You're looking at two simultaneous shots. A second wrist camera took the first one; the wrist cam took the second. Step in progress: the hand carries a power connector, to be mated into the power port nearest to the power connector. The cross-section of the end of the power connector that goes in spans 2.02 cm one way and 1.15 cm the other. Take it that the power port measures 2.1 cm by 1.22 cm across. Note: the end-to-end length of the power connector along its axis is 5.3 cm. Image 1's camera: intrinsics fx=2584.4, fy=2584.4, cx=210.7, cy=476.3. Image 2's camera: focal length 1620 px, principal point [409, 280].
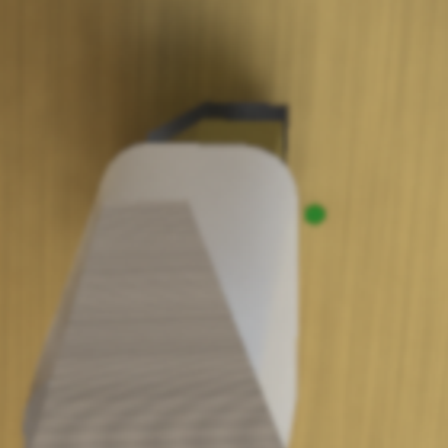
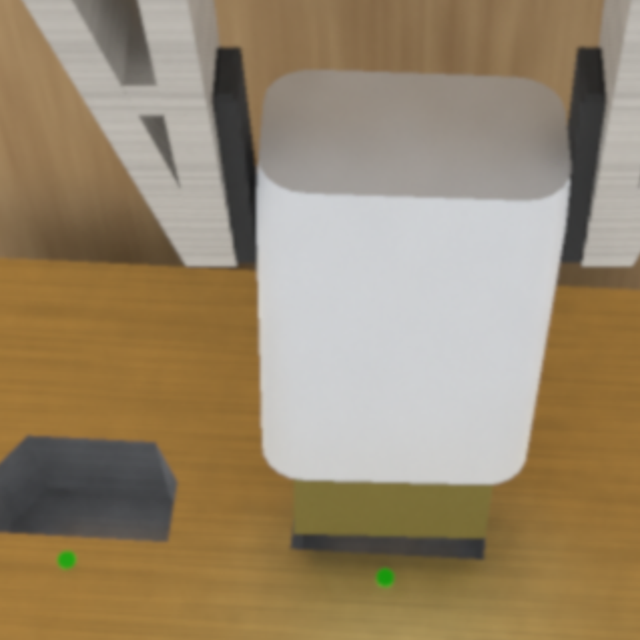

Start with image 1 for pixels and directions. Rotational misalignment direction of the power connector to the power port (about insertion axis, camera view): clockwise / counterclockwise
counterclockwise
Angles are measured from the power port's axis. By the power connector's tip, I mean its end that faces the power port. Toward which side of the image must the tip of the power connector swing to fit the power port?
Left
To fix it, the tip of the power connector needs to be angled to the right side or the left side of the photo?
It needs to be angled to the left side.
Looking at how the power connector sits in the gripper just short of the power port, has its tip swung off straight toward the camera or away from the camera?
Its tip has swung 3.2° away from the camera.
